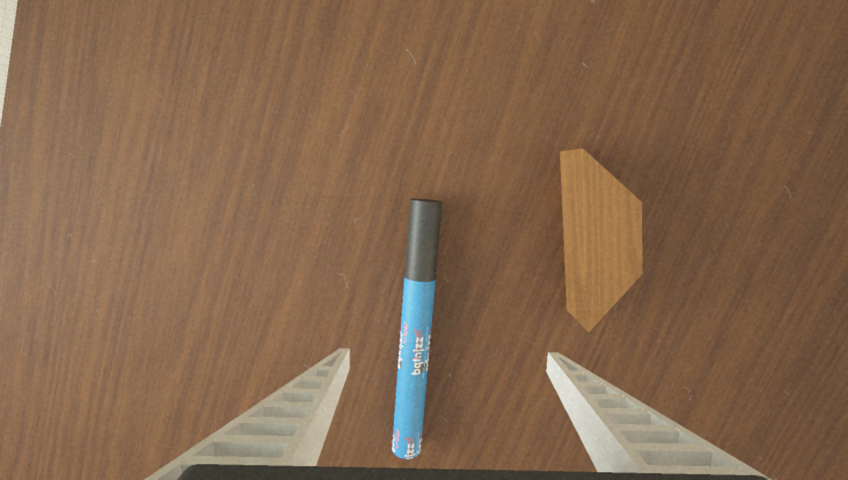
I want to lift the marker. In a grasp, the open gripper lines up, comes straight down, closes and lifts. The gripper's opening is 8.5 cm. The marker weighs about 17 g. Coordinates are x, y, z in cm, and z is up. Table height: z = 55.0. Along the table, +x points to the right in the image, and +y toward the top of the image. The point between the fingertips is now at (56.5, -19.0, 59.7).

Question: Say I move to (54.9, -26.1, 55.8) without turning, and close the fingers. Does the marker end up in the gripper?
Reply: Yes

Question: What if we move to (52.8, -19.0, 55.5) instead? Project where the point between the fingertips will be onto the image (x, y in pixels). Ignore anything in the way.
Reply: (373, 321)

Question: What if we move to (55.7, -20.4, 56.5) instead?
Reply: (428, 355)

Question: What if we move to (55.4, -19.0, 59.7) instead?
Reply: (420, 360)

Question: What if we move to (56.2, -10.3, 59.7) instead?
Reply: (441, 152)

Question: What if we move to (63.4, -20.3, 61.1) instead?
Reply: (621, 408)

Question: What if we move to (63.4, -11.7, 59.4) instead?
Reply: (619, 188)

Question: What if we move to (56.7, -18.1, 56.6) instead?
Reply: (447, 313)
